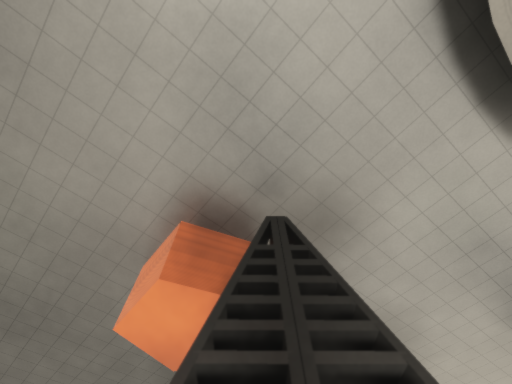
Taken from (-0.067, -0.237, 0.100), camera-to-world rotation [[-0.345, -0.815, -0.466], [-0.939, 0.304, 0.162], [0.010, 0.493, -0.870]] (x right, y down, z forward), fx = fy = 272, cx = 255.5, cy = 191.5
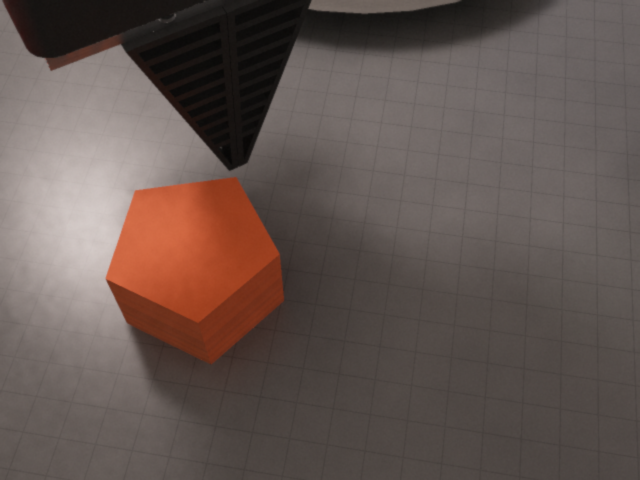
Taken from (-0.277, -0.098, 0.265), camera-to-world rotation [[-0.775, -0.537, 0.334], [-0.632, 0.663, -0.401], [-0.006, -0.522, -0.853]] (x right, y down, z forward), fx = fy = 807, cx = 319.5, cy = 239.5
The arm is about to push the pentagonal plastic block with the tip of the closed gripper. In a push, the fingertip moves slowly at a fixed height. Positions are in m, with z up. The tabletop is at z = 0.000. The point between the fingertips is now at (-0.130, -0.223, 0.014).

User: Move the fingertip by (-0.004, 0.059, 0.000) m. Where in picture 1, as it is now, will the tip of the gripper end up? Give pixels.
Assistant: (147, 270)

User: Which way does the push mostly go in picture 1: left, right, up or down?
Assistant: left

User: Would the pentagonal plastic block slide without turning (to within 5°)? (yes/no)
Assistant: no
